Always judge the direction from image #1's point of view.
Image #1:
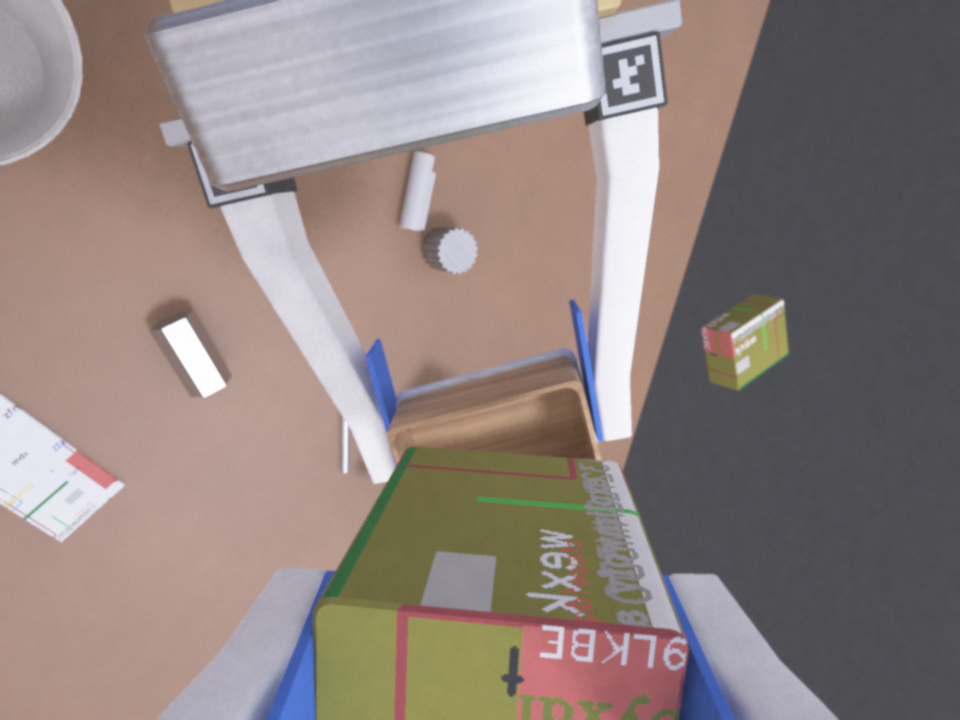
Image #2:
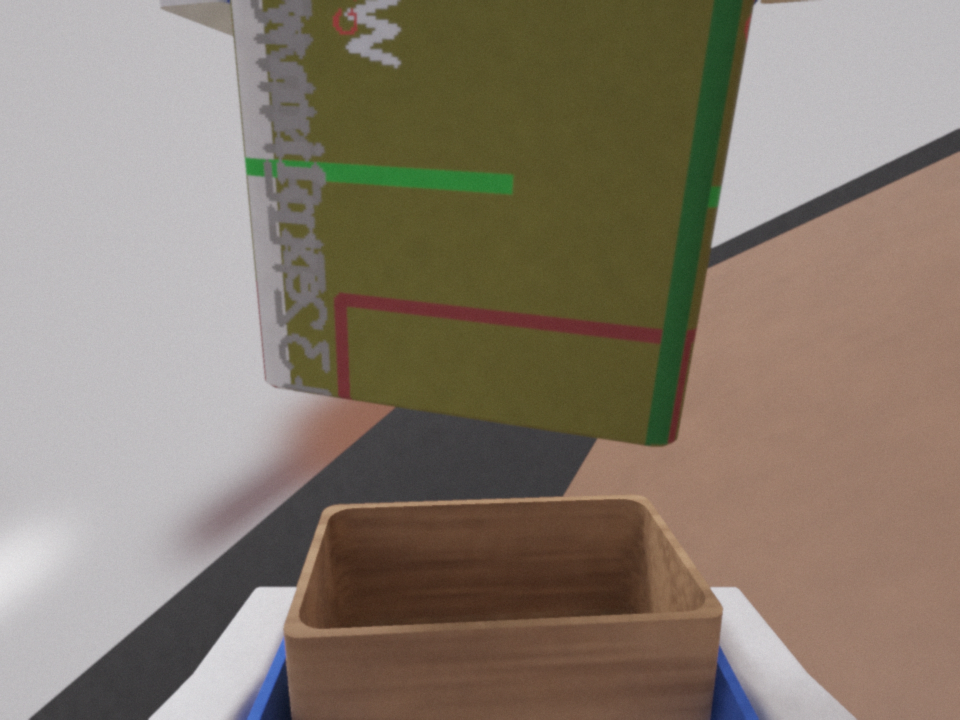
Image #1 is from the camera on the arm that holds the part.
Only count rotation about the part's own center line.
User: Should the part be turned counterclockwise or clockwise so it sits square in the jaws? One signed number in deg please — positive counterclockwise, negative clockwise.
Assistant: +2

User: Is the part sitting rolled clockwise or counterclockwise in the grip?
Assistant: clockwise
